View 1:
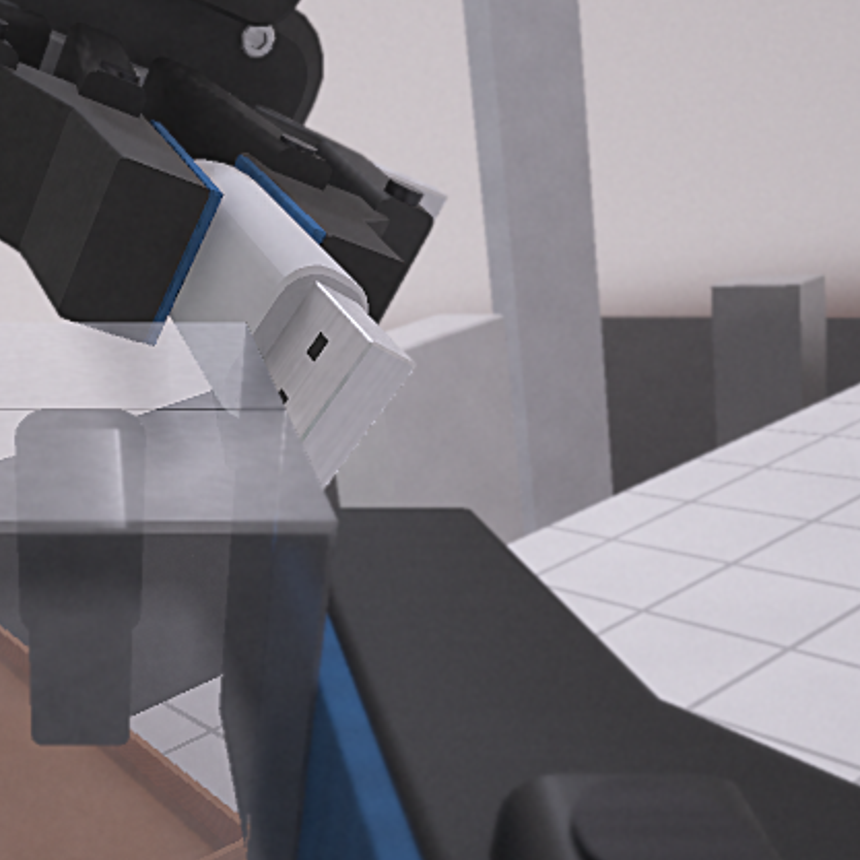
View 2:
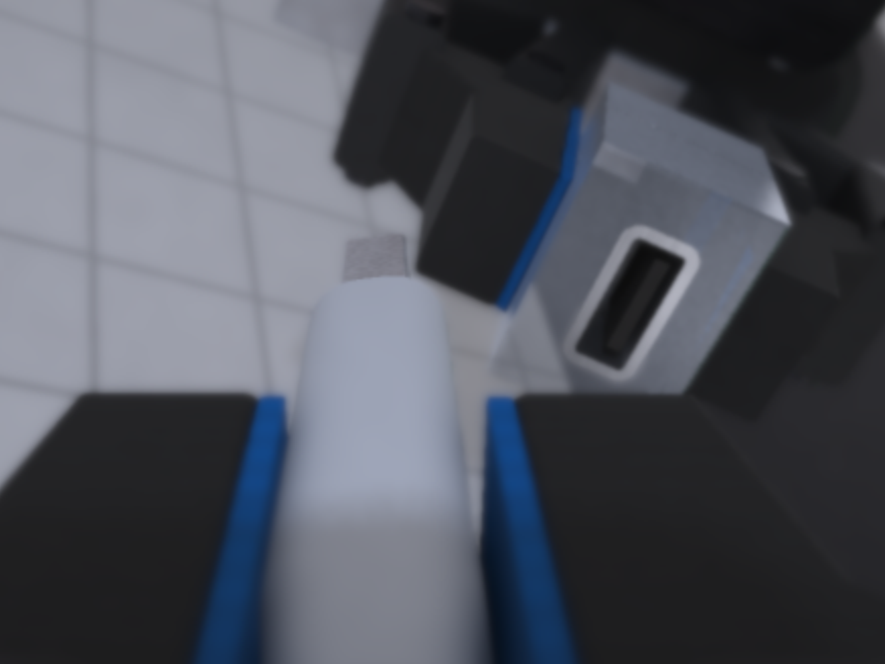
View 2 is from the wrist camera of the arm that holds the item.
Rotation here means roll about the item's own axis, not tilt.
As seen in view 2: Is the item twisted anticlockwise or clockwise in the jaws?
anticlockwise
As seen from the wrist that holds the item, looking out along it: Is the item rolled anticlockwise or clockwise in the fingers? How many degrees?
7.9 degrees anticlockwise
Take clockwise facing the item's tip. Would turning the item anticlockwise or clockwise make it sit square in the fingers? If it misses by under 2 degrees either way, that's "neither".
anticlockwise
